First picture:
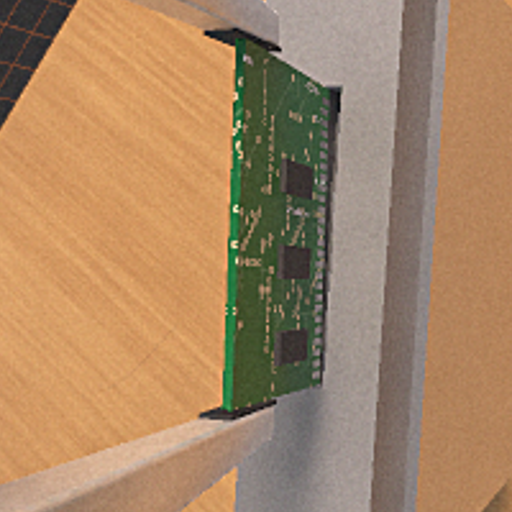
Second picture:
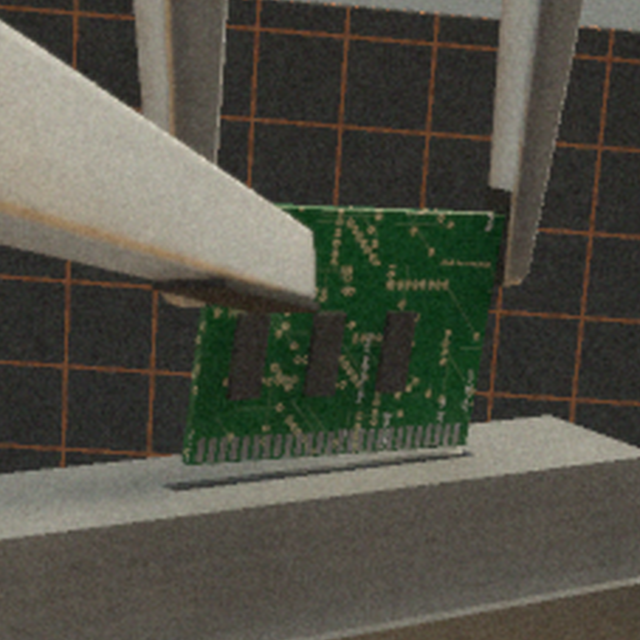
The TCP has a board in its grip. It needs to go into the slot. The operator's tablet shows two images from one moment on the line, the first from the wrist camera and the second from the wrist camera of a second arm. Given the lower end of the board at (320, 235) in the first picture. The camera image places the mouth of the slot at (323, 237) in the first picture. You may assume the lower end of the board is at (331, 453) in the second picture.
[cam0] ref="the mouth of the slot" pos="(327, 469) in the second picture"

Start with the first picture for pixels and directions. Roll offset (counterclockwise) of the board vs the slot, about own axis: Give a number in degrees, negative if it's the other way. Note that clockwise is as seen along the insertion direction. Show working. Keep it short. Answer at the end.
Across its leading end, its midline runs from (316, 380) to (325, 93)
Matched to the slot, that would run from (308, 379) to (332, 93)
So it's rolled about 3° counterclockwise
Final answer: 3
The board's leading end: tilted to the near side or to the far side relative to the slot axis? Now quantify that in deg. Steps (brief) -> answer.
If it were straight, the board would be seen about 23° from end-on
It's seen about 20° from end-on
Its rear end leans 23 - 20 = 3° to the near side, so its leading end points to the far side
Final answer: far side, 3°
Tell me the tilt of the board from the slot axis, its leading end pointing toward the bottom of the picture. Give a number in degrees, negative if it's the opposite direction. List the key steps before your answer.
Leading end at (320, 235)
30 mm back along its center line: (256, 225)
If it were straight, that would be at (246, 235)
The difference has a component of 9.9 px toward the top of the picture
At about 6.44 px/mm, that's 9.9 / 6.44 = 1.5 mm
Its rear end leans asin(1.5 / 30) = 3° that way, so its leading end points toward the bottom of the picture
Final answer: 3
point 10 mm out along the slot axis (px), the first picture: (302, 237)
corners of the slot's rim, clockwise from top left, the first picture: (326, 88), (340, 88), (321, 385), (307, 383)
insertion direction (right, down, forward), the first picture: [0.35, 0.01, 0.94]
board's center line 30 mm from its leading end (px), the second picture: (360, 263)
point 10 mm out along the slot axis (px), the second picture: (331, 406)
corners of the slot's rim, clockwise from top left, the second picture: (164, 485), (462, 450), (473, 454), (174, 490)
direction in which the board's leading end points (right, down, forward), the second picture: [-0.16, 0.94, 0.29]
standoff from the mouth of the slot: 2.6 mm
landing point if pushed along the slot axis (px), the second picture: (330, 470)
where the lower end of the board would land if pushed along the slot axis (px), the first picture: (326, 235)
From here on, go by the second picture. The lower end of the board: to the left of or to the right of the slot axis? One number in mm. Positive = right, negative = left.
0.5
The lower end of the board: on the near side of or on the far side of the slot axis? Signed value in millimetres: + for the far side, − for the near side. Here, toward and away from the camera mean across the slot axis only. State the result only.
-0.2
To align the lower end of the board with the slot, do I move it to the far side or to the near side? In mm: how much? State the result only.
far side, 0.2 mm
